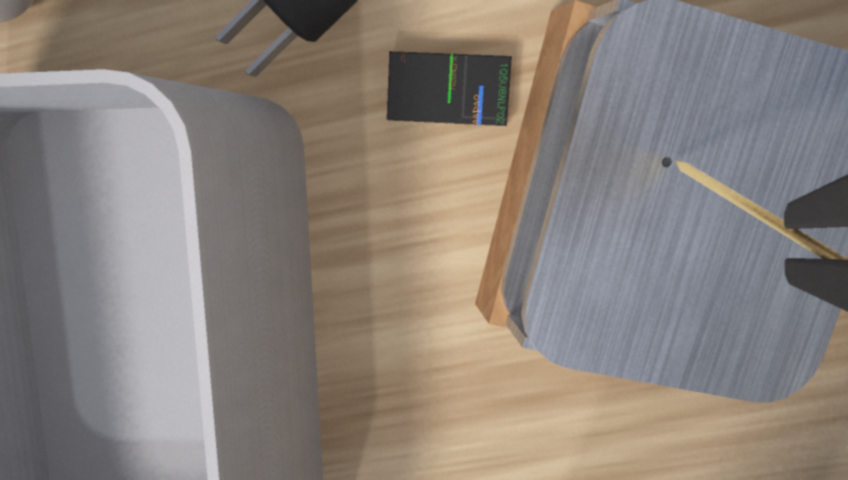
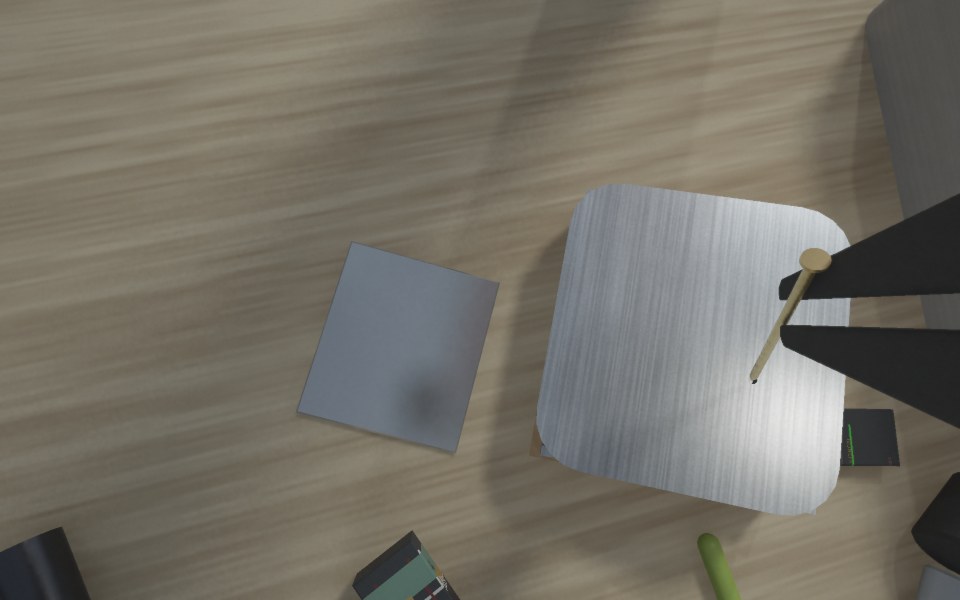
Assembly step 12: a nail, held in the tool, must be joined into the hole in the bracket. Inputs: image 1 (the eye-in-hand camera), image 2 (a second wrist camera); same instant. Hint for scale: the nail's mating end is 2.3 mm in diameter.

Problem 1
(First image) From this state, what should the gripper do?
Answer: Swing the nail's rear end 15° toward the top of the picture and 11° to the near side, pivoting on its tip. Move the nail 1 mm to the near side. Then push it straight in.
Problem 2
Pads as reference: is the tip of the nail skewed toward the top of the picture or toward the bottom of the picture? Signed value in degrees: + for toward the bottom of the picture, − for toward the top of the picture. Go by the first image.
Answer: -28
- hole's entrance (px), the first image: (666, 162)
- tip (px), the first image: (675, 161)
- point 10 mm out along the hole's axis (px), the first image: (688, 165)
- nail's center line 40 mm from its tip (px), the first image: (801, 238)
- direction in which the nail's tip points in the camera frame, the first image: [-0.25, -0.47, 0.85]
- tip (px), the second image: (751, 380)
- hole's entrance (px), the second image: (752, 379)
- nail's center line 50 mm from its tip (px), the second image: (796, 294)
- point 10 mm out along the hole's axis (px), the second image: (767, 376)
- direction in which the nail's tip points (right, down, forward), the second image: [0.25, 0.47, 0.84]
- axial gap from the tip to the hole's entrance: 2 mm
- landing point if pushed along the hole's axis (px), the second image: (748, 380)
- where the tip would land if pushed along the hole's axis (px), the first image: (671, 160)
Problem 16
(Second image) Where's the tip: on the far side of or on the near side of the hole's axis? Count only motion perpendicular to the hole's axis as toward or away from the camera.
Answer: near side
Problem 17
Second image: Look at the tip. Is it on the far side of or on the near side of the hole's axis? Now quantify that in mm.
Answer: near side, 1 mm
